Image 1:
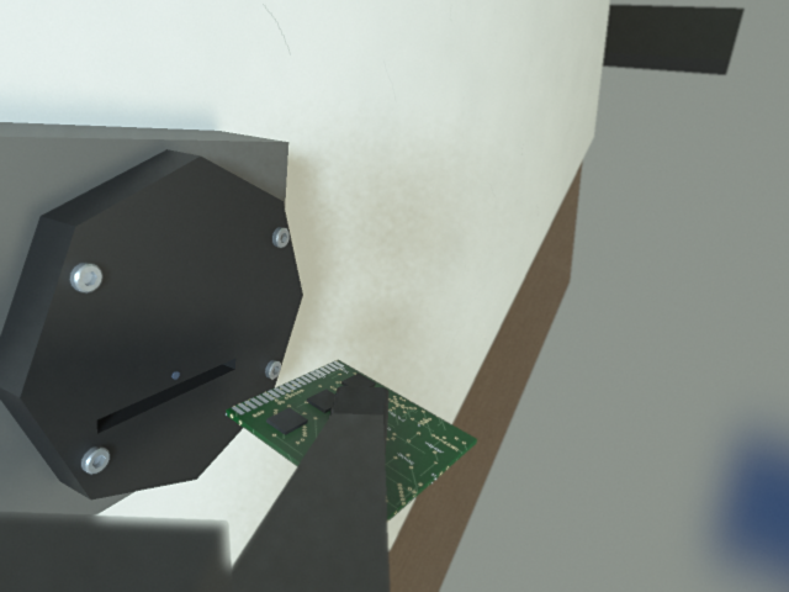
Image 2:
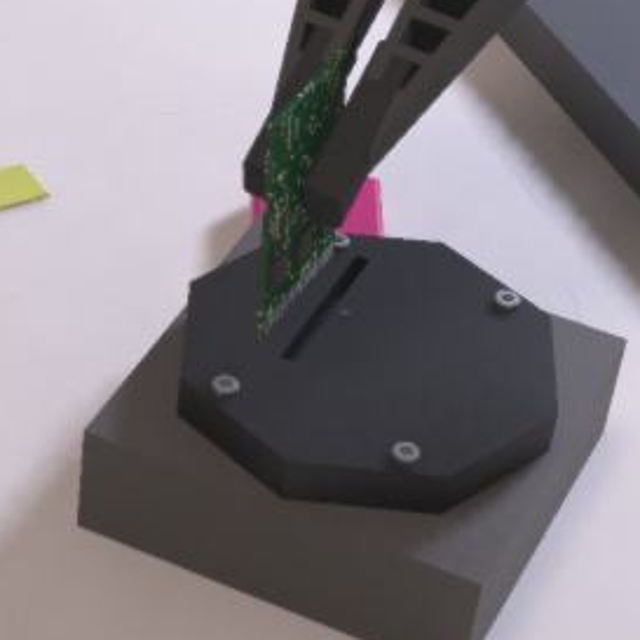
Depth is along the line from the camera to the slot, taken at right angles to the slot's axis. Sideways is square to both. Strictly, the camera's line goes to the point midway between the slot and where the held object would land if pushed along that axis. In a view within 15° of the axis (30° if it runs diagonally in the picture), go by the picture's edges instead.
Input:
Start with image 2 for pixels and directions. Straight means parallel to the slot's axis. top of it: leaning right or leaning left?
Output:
left
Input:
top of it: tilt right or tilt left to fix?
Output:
right
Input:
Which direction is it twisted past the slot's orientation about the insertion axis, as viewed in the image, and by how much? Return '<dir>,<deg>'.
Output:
counterclockwise,1.7
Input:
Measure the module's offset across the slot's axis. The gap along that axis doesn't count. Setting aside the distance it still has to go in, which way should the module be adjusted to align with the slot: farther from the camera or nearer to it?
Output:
Farther
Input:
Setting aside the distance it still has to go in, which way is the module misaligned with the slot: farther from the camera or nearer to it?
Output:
Nearer
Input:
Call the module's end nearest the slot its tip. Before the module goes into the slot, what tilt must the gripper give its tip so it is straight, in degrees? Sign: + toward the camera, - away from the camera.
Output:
-8.9°
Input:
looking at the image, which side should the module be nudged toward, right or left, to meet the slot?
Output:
right
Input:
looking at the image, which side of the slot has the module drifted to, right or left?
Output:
left
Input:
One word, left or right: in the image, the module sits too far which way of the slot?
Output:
left
